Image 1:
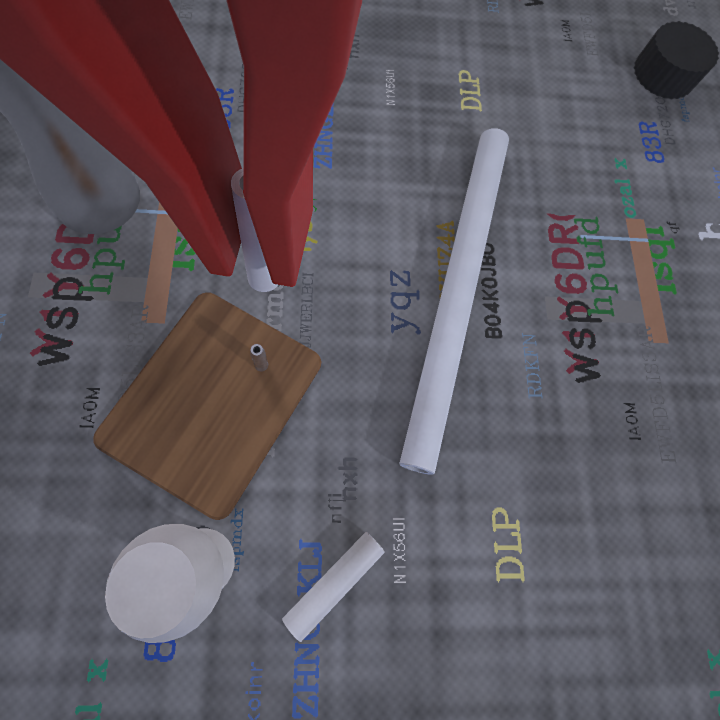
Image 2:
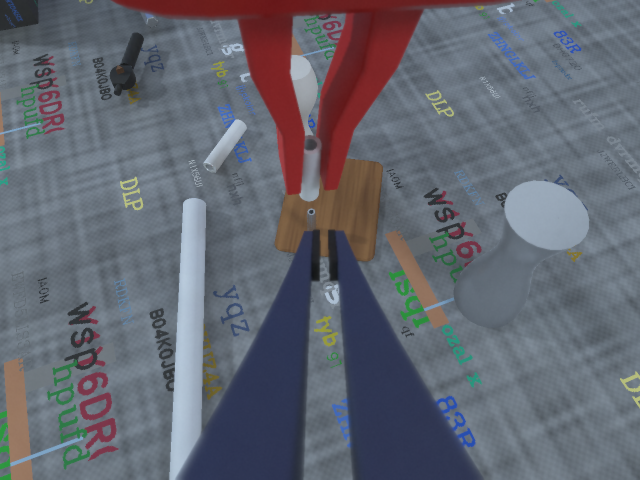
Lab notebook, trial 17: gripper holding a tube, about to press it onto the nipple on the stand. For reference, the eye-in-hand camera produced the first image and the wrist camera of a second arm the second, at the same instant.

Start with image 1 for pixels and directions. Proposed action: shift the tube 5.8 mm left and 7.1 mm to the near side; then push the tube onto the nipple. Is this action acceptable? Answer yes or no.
No. Swing the tube's upper end 2° left and 5° to the near side, pivoting on its lower end. Then make that move, and guide it straight on.
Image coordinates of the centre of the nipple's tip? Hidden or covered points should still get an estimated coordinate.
(256, 349)
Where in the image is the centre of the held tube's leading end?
(264, 278)
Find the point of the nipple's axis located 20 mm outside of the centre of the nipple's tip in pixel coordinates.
(248, 323)
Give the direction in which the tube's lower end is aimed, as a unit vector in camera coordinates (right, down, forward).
[-0.10, 0.40, 0.91]
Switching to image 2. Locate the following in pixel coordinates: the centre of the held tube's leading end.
(309, 193)
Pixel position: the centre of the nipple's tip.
(311, 211)
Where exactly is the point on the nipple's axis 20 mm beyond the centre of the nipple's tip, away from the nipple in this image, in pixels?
(310, 183)
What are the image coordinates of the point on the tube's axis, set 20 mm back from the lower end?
(309, 162)
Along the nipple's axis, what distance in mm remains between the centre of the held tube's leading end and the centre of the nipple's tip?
26.5 mm
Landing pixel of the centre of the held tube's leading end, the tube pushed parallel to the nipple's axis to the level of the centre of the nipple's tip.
(310, 230)
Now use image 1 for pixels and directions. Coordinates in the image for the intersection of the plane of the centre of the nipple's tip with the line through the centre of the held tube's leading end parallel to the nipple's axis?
(271, 321)
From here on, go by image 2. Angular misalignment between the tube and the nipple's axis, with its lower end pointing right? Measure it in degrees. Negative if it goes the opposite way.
-1
